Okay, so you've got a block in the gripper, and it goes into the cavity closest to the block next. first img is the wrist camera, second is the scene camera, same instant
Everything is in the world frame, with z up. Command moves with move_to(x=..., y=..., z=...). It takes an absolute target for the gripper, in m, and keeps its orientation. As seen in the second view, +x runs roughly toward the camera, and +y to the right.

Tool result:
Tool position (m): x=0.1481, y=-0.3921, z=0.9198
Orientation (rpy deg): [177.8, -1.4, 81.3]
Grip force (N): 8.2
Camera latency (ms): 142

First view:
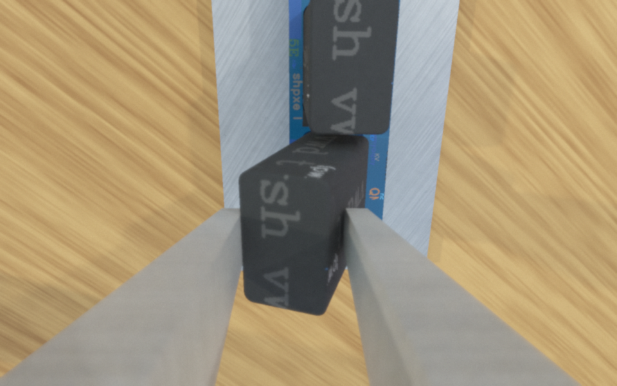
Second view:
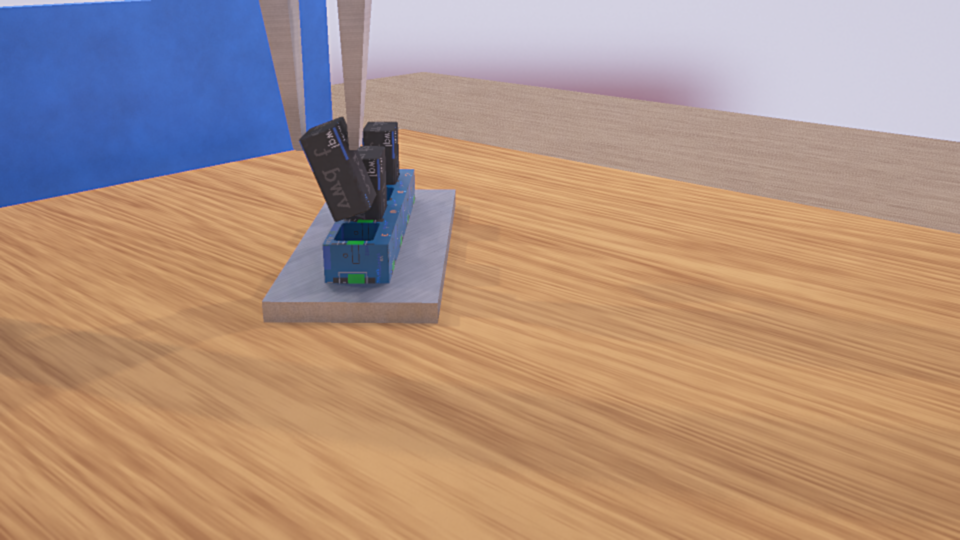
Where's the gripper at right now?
x=0.1481, y=-0.3921, z=0.9198
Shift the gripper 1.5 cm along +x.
move_to(x=0.1631, y=-0.3921, z=0.9198)
